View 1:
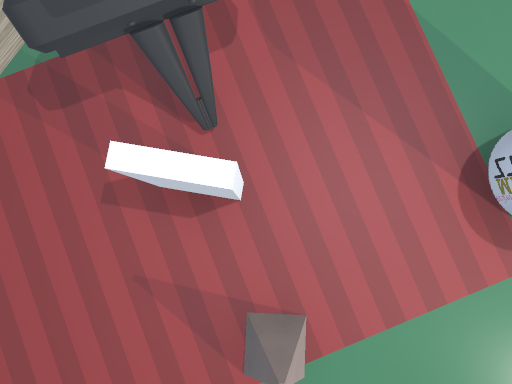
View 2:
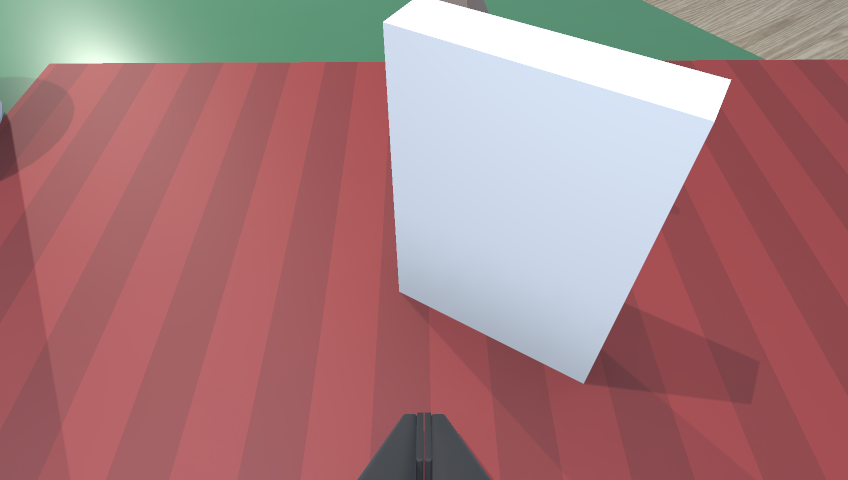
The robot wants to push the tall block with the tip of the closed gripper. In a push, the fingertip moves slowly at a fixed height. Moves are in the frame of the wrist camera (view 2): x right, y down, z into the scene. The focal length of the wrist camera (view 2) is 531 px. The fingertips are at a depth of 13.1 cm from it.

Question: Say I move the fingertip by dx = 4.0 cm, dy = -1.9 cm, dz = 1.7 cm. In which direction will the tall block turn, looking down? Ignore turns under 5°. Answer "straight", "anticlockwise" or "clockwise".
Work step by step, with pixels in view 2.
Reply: The push goes from [423, 421] to [568, 331].
In view 2, it goes mostly right.
The center of mass is at [513, 218]. Projected to the push's height, it's at [497, 303].
The push's line passes below the center of mass.
Pushing right, below the center of mass, turns it counterclockwise.
Answer: anticlockwise
